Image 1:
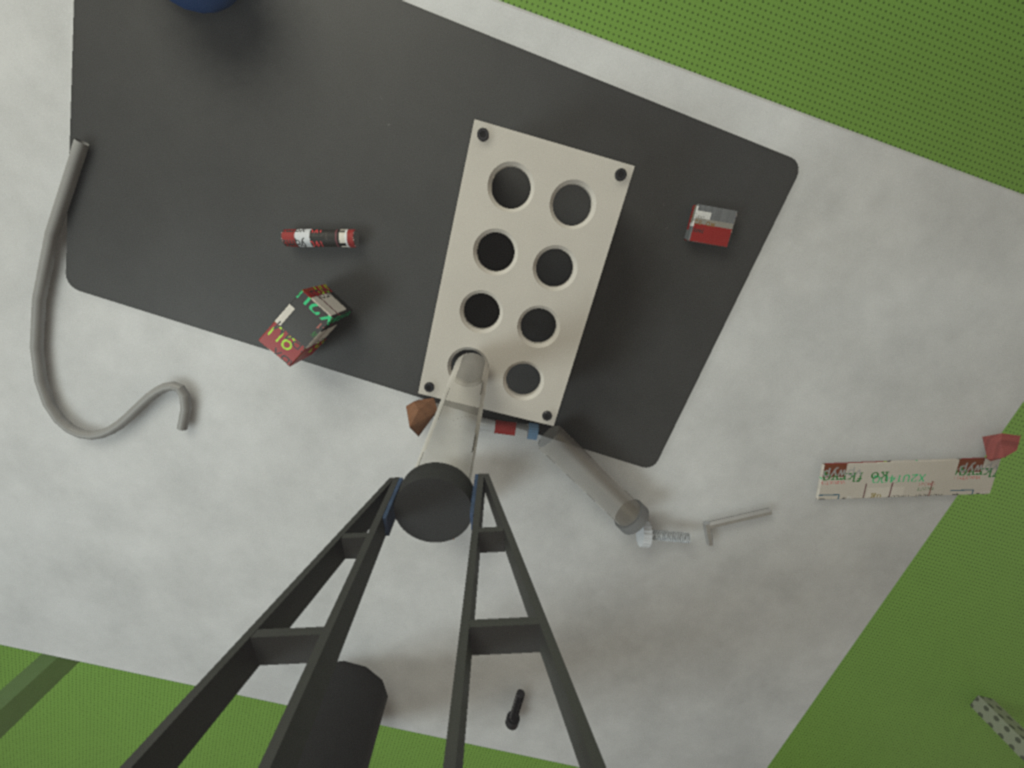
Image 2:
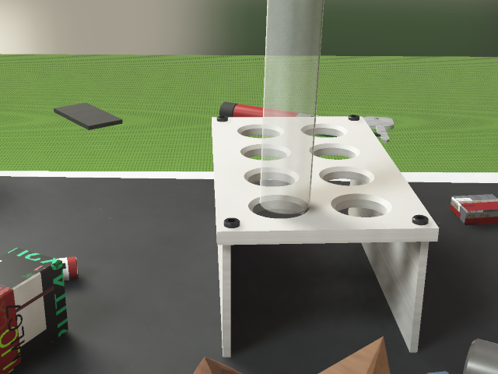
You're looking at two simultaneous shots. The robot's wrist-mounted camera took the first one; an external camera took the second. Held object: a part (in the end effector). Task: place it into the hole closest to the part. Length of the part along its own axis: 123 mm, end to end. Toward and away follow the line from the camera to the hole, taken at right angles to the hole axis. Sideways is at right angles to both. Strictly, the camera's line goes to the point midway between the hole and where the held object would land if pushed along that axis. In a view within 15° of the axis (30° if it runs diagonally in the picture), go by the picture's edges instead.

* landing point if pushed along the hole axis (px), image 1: [472, 368]
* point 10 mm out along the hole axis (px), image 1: [466, 372]
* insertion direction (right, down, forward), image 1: [0.00, -0.30, 0.95]
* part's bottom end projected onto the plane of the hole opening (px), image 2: [284, 206]
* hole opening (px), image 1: [468, 367]

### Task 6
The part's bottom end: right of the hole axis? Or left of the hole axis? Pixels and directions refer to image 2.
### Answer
right

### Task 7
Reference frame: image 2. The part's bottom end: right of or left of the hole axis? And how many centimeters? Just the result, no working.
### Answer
right, 0.2 cm
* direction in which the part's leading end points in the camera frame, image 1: [0.00, -0.36, 0.93]
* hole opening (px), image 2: [278, 206]
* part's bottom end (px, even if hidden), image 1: [471, 369]
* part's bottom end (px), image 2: [284, 204]
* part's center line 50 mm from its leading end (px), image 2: [291, 78]
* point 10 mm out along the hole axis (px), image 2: [279, 182]
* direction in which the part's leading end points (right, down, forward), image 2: [-0.03, 0.91, 0.42]

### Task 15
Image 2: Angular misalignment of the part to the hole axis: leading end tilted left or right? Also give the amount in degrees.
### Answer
left, 1 degree

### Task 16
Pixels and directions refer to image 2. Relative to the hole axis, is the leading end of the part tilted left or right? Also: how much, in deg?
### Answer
left, 1 degree
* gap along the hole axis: 0.1 cm

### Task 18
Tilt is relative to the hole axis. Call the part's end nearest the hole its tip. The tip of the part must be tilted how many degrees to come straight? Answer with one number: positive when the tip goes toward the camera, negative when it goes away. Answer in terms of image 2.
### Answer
+3°

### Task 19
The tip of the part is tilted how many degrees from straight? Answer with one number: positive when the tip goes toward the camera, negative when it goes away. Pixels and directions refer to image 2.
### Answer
-3°
